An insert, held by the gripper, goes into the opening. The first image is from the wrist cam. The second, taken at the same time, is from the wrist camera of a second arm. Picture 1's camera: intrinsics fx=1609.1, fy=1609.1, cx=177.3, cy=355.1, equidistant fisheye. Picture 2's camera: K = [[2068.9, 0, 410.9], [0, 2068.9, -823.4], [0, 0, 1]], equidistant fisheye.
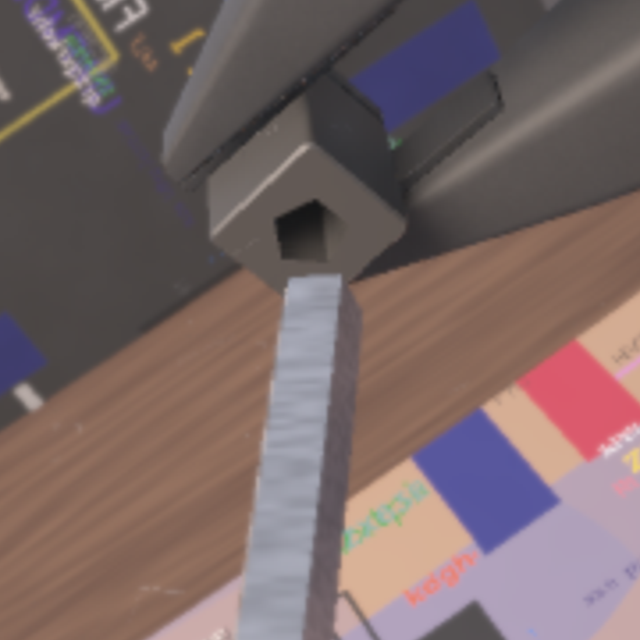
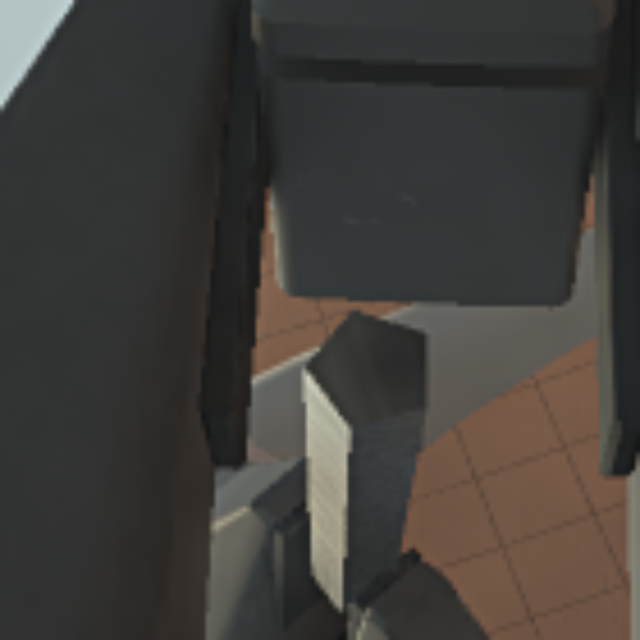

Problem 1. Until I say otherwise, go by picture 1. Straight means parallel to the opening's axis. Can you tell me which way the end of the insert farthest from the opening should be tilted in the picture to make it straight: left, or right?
Right
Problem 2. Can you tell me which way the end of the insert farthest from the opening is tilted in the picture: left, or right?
Left
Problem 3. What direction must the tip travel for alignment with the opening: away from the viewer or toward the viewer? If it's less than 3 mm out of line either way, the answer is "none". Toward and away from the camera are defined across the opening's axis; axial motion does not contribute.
away
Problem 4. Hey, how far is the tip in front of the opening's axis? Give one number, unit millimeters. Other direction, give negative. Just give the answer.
+4
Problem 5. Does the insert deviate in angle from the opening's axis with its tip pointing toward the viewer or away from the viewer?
toward
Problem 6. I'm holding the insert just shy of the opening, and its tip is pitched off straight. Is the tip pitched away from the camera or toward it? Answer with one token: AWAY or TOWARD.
TOWARD
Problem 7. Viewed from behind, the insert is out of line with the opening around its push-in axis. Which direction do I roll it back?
Counterclockwise
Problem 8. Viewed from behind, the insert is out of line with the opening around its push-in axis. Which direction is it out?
Clockwise
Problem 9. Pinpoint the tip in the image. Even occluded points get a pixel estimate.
[320, 304]
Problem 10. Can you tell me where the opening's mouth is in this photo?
[309, 233]
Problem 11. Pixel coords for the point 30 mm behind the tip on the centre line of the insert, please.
[290, 549]
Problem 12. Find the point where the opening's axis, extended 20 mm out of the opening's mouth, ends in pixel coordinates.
[324, 346]
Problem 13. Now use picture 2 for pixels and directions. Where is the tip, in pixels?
[372, 368]
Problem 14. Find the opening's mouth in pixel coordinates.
[430, 181]
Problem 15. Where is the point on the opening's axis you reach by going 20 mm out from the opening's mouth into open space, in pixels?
[425, 340]
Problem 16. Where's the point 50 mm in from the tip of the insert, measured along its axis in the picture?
[360, 519]
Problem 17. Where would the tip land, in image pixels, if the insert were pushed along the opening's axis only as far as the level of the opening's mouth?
[369, 220]
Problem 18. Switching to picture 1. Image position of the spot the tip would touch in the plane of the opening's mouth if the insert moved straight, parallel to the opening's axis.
[306, 199]
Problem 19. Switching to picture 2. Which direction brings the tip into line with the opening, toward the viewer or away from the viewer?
away
